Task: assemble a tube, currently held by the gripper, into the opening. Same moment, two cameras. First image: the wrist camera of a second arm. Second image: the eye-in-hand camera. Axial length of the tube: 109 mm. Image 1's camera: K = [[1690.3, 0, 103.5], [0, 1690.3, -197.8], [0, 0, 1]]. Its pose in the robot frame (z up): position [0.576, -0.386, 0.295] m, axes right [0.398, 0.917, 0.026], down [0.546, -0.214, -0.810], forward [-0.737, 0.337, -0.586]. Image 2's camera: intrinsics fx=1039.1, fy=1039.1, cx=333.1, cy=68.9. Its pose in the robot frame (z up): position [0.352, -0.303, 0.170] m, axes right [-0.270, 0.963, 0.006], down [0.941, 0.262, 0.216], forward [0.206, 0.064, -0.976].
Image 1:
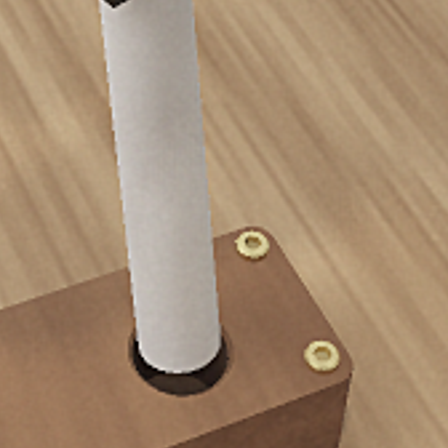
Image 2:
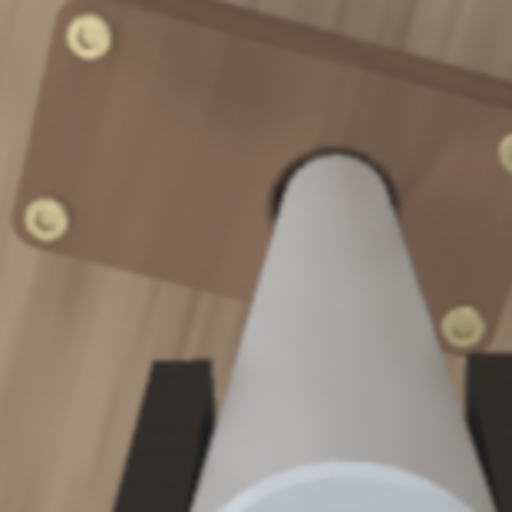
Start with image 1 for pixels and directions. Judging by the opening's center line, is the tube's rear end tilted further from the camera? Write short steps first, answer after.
If it were straight, the tube would be seen about 37° from end-on
It's seen about 44° from end-on
Its rear end leans 44 - 37 = 7° further from the camera, so its tip points nearer to the camera
=> yes

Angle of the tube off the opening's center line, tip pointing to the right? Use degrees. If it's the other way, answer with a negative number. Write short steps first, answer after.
Tip at (179, 341)
50 mm back along its center line: (158, 132)
If it were straight, that would be at (194, 159)
The difference has a component of 38.4 px to the left
At about 5.79 px/mm, that's 38.4 / 5.79 = 6.6 mm
Its rear end leans asin(6.6 / 50) = 8° that way, so its tip points to the right
=> 8
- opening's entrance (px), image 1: (180, 350)
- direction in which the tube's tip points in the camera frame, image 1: [0.09, 0.88, 0.47]
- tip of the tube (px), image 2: (336, 208)
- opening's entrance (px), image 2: (333, 210)
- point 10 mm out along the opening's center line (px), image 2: (334, 235)
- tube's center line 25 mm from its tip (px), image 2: (337, 242)
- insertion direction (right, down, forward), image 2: [-0.01, -0.22, 0.98]
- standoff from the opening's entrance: 1.6 mm
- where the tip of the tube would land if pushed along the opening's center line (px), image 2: (336, 204)
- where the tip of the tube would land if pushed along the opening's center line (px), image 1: (179, 346)

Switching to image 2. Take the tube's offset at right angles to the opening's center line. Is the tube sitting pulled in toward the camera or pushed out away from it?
Pulled in toward the camera, 0.9 mm.
